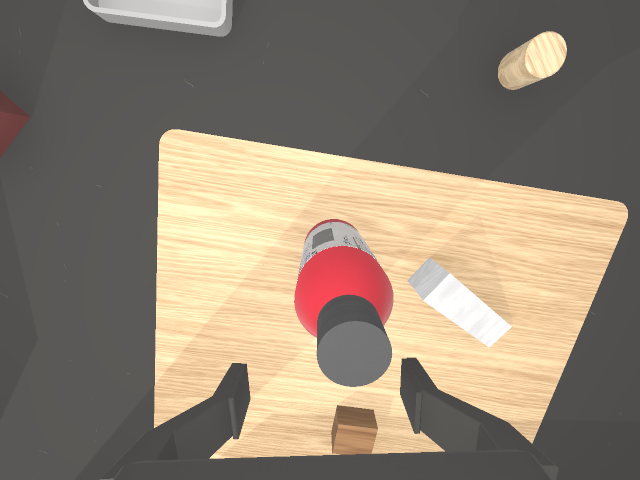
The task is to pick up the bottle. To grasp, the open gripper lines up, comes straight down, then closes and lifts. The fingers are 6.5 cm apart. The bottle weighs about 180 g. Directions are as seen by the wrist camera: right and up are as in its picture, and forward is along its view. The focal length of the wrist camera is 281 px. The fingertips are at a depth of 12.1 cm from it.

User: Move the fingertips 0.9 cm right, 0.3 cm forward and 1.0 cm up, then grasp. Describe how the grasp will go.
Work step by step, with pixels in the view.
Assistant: Open fingertips: (270, 353) and (418, 349)
Their height above the table: 12.9 cm
Way in: clear.
The fingers overlap it by 1.8 cm from their tips.
Width at the pads: 2.7 cm
Once gripped, the pads press on it about 10° from head-on.
Weight: about 180 g
Center of mass: (338, 273), 0.9 cm horizontally from the middle of where it's gripped
The pads can hold that.
Answer: It's held firmly, and lifts cleanly.
